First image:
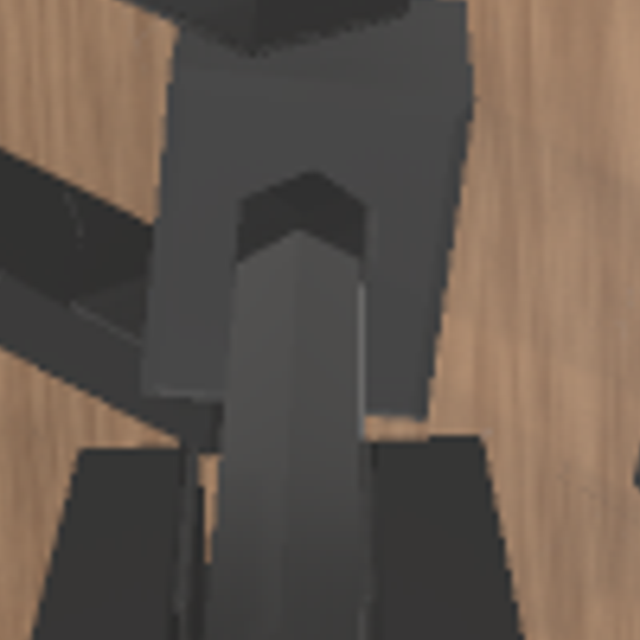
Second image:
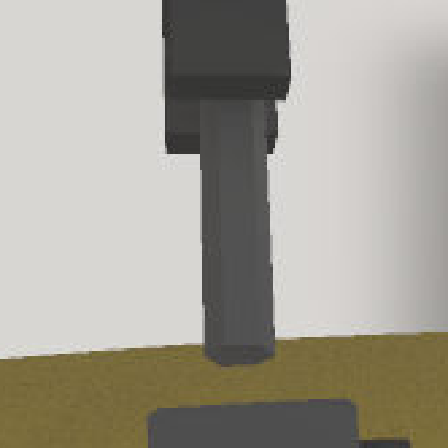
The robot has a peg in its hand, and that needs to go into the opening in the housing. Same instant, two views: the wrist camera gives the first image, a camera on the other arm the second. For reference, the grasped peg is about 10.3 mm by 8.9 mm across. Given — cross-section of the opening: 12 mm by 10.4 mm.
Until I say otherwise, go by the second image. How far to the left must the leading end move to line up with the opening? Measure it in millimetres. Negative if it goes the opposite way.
0
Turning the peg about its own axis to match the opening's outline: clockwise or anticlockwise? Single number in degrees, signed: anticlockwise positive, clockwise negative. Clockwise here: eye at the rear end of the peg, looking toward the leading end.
-8.3
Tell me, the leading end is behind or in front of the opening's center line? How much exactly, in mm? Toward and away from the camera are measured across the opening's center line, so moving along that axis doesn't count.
0 mm
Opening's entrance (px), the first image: [305, 241]
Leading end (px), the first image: [301, 294]
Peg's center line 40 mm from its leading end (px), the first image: [288, 588]
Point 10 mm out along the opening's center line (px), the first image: [303, 299]
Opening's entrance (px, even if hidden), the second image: [246, 424]
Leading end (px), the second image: [240, 356]
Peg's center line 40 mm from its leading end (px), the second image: [232, 118]
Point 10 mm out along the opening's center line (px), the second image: [243, 357]
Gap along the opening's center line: 10 mm
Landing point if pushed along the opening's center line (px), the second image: [242, 423]
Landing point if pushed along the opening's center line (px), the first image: [304, 235]
